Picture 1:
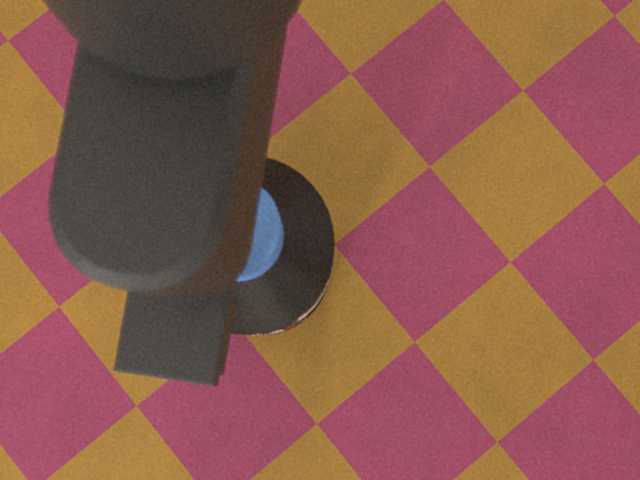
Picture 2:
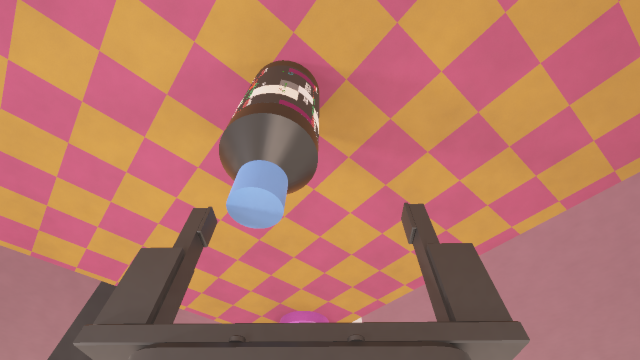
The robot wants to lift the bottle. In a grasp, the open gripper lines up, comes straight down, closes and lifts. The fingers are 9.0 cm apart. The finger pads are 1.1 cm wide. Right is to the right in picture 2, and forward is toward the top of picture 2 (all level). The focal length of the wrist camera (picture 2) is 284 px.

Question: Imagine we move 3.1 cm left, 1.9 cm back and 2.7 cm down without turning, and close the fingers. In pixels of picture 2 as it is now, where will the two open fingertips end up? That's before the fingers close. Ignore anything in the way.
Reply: (184, 204) and (333, 201)

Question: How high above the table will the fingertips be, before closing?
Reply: 12.4 cm

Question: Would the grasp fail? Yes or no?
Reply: Yes

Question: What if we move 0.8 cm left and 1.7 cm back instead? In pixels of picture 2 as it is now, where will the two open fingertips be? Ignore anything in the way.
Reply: (207, 237) and (381, 234)

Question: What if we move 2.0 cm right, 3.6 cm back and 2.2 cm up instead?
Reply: (257, 297) and (439, 295)

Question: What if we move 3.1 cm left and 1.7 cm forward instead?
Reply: (138, 186) and (339, 181)

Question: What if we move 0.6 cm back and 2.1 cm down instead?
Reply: (229, 194) and (391, 191)
